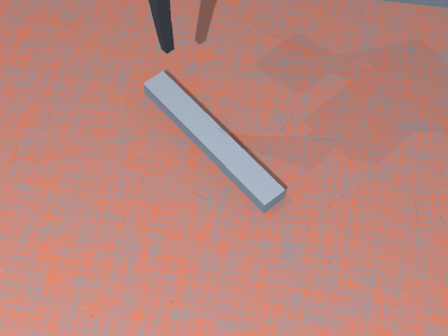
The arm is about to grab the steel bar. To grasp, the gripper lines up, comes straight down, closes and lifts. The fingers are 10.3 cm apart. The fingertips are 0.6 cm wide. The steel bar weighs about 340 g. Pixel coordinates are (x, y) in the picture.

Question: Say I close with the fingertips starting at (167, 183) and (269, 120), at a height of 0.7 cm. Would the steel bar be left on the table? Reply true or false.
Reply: false
